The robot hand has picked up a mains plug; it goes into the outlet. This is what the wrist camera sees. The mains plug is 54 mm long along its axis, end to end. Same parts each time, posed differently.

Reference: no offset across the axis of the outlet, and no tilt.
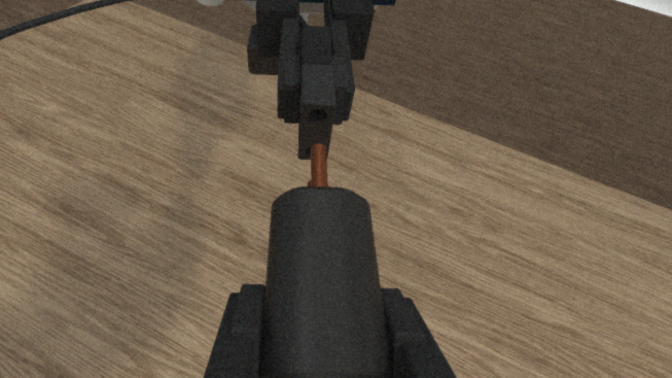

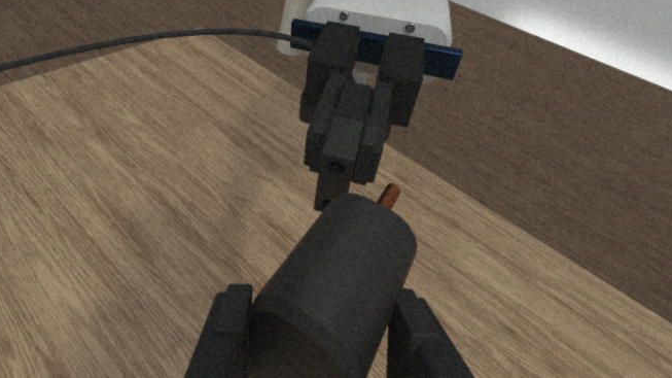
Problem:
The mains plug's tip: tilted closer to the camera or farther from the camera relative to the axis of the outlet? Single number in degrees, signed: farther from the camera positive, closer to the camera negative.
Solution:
9
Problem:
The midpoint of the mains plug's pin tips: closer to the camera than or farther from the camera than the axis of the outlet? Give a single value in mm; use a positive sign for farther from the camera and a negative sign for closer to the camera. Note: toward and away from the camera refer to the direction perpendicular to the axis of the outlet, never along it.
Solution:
2
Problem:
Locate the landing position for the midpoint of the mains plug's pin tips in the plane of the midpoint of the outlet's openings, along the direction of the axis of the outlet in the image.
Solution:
(386, 205)
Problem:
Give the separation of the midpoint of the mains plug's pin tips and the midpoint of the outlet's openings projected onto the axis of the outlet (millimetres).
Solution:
2 mm

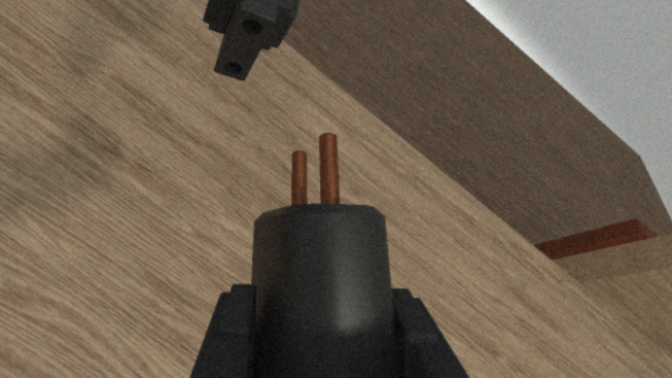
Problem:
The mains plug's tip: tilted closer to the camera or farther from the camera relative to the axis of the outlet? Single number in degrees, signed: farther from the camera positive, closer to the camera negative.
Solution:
-14
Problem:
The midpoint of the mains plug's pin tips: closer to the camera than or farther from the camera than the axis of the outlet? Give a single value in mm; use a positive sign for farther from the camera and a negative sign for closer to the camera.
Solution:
5
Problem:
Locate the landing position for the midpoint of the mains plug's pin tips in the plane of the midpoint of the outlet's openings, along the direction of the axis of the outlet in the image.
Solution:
(316, 72)
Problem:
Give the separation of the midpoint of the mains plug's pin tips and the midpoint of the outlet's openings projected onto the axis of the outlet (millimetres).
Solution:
25 mm

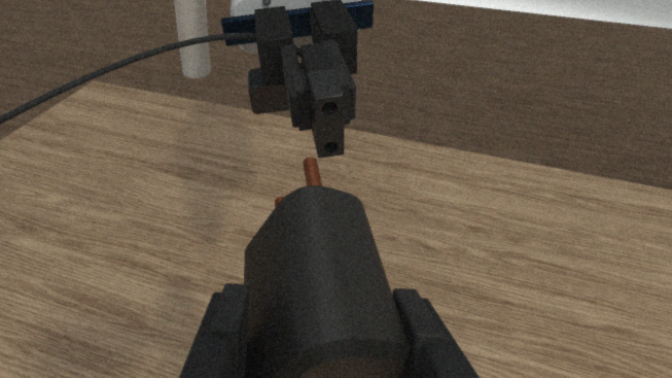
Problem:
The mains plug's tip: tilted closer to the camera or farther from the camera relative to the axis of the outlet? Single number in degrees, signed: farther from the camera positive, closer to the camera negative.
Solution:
0
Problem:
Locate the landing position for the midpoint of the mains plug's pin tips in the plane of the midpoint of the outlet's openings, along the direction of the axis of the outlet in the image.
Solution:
(288, 134)
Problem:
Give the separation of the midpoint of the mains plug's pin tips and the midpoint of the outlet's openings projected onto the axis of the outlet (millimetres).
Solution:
22 mm
